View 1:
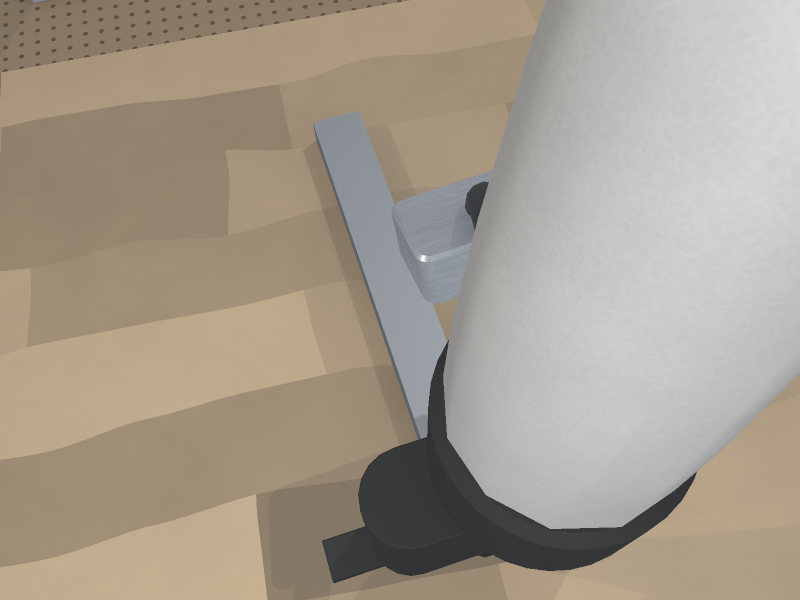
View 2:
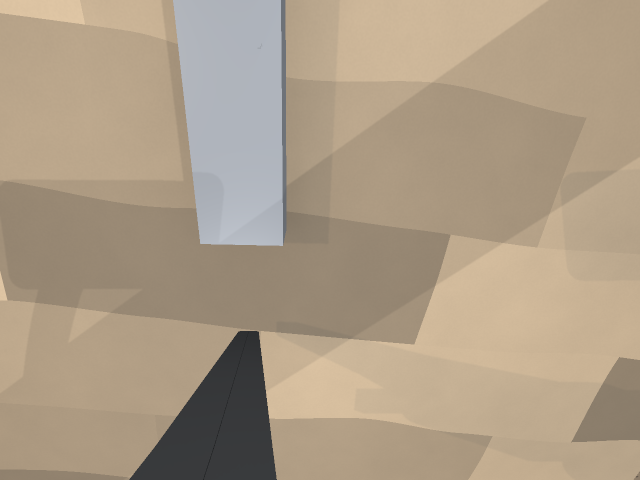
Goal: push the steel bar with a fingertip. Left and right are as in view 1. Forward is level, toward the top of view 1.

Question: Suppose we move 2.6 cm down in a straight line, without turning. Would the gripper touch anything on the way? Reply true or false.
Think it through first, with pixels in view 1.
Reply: Path of the gripper's tip: [490, 546] to [485, 555]
Height above the table: 1.3 cm to -1.3 cm
After 1.4 cm, a finger hits the table at [491, 542].
Answer: true
